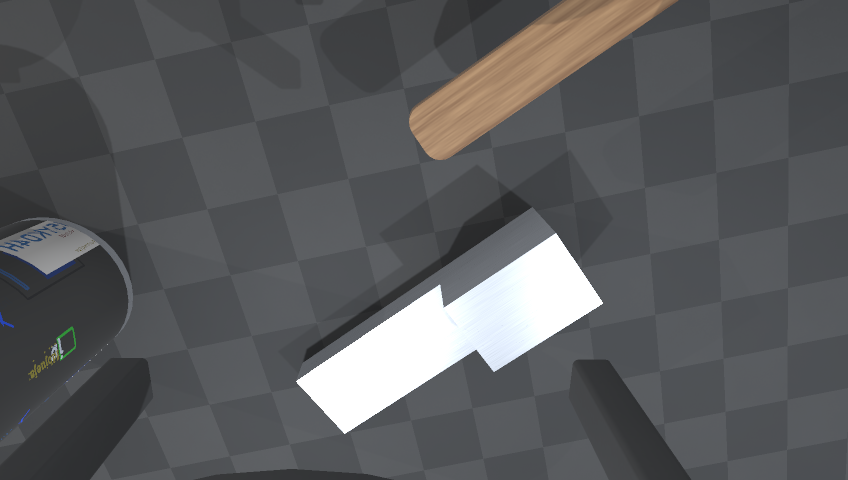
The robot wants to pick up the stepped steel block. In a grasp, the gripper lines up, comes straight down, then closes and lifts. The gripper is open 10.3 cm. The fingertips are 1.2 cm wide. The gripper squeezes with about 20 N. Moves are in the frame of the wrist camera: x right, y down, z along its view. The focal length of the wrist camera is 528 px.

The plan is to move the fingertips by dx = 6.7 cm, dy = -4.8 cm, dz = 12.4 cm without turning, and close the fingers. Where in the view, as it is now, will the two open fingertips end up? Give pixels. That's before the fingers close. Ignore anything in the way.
(426, 210) and (638, 213)

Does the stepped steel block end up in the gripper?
No.
